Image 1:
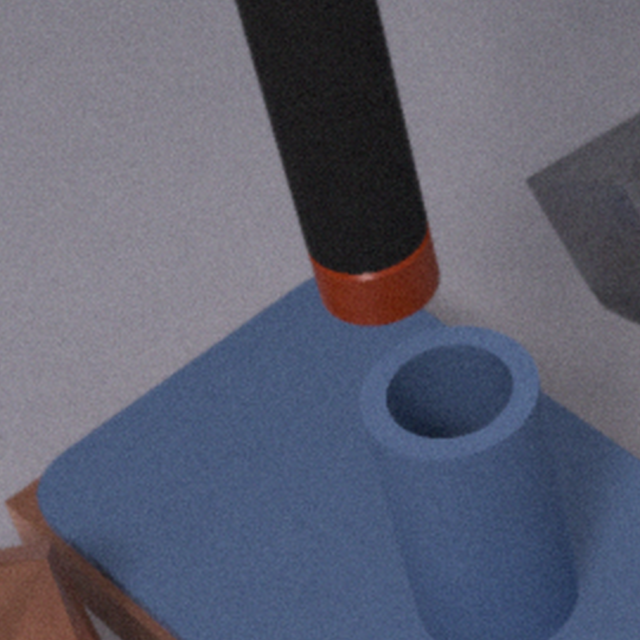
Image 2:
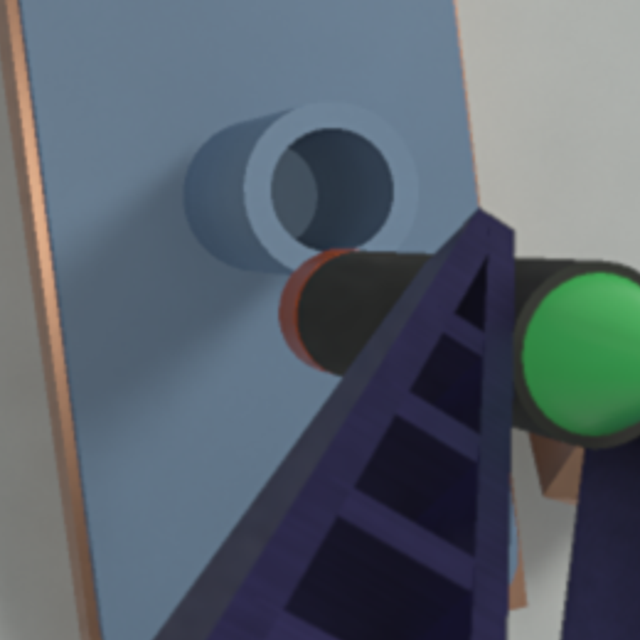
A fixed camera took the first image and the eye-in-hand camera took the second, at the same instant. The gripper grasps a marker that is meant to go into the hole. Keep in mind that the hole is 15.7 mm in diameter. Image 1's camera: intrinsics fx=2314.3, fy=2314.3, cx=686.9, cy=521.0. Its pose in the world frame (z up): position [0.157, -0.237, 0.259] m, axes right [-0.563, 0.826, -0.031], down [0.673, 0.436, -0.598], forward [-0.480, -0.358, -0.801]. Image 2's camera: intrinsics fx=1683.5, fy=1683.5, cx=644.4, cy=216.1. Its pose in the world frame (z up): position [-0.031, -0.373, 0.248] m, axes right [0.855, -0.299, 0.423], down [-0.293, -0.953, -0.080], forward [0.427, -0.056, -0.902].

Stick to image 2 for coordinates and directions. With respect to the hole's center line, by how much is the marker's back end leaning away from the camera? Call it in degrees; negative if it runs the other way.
0

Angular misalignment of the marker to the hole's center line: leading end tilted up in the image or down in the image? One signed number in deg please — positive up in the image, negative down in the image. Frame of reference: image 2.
0

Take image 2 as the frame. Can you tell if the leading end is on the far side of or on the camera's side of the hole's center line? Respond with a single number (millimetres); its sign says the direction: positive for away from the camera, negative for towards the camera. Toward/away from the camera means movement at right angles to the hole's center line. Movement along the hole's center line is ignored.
-0.4

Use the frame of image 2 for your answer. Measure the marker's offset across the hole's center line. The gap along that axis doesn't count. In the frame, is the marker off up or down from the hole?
down

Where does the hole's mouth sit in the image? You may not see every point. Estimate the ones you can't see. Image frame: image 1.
[449, 390]

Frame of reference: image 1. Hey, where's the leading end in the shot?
[381, 288]

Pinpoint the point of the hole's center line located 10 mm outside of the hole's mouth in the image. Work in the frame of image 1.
[435, 333]

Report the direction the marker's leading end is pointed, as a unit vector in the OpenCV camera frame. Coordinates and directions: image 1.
[0.08, 0.64, 0.77]

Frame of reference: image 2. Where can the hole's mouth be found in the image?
[333, 190]

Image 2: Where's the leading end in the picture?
[338, 311]

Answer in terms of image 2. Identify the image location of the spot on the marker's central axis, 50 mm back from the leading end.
[480, 334]

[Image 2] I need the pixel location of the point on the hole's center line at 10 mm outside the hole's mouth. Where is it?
[355, 188]

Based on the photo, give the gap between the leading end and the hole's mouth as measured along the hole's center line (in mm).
6.2 mm

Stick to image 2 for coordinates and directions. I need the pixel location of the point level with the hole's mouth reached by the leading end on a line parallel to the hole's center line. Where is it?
[324, 309]

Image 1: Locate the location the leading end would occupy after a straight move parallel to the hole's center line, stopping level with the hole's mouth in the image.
[390, 323]

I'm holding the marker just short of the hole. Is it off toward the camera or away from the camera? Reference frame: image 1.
It's off away from the camera.

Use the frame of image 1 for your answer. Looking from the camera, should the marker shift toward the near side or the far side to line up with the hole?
Near side
